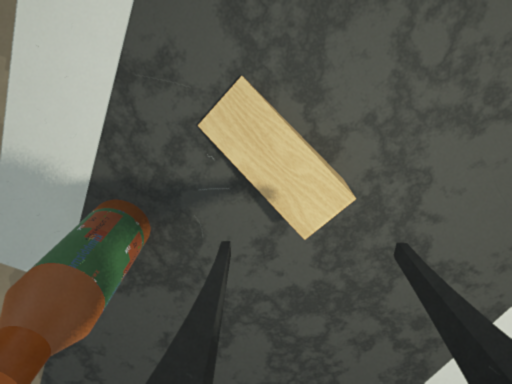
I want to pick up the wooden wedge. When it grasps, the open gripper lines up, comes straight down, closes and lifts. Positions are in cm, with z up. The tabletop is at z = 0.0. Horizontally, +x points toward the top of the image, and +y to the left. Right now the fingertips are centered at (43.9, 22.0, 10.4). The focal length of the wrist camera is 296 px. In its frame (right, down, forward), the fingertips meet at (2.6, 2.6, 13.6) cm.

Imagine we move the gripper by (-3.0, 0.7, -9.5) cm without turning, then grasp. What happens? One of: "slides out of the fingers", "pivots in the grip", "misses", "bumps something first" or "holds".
slides out of the fingers

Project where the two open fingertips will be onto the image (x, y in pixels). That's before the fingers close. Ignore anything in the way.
(234, 208) and (329, 208)

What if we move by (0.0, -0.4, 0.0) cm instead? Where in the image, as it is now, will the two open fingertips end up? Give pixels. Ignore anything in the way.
(239, 247) and (404, 248)

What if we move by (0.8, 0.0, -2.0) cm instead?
(233, 211) and (382, 212)

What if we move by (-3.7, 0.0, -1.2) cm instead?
(235, 289) and (372, 291)

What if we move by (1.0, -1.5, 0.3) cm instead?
(262, 233) and (436, 234)
